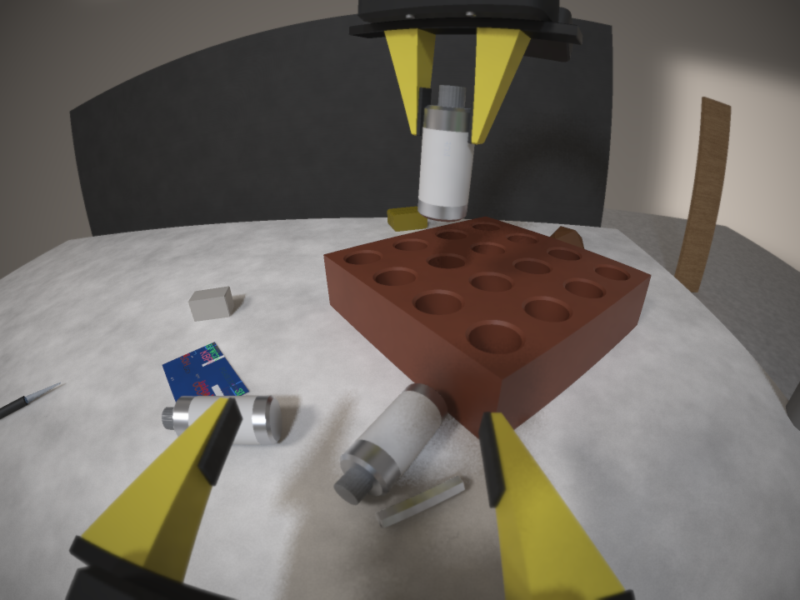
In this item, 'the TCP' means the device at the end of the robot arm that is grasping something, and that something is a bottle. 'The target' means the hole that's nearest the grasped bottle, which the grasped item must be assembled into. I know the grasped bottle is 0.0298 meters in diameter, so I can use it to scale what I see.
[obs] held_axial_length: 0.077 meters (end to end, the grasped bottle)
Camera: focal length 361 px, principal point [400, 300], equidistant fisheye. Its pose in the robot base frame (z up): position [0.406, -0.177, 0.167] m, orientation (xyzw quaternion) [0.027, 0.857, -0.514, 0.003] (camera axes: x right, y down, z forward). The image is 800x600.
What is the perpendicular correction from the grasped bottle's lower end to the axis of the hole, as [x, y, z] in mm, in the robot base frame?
[1.8, 2.5, 0.0]
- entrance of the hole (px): [438, 301]
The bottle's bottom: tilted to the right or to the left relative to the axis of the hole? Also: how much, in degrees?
left, 5°
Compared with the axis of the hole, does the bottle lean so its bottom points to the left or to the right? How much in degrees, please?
left, 5°
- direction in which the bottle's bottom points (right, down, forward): [-0.05, 0.85, 0.53]
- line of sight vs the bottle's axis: 72°
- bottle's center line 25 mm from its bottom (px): [445, 174]
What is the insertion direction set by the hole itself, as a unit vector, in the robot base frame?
[0.00, 0.00, -1.00]
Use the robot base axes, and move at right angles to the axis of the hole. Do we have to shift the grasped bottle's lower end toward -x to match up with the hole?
no
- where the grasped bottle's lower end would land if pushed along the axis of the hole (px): [440, 299]
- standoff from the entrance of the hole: 58.3 mm
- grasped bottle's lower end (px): [441, 214]
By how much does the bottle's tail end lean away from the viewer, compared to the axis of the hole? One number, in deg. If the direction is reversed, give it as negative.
-3
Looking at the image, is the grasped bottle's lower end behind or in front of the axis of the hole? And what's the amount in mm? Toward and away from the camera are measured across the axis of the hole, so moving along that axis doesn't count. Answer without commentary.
behind, 2.8 mm
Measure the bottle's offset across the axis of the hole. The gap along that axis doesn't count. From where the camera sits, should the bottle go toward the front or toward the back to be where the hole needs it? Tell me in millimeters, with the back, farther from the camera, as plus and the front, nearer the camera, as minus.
-2.8 mm
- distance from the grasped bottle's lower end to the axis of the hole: 3.1 mm
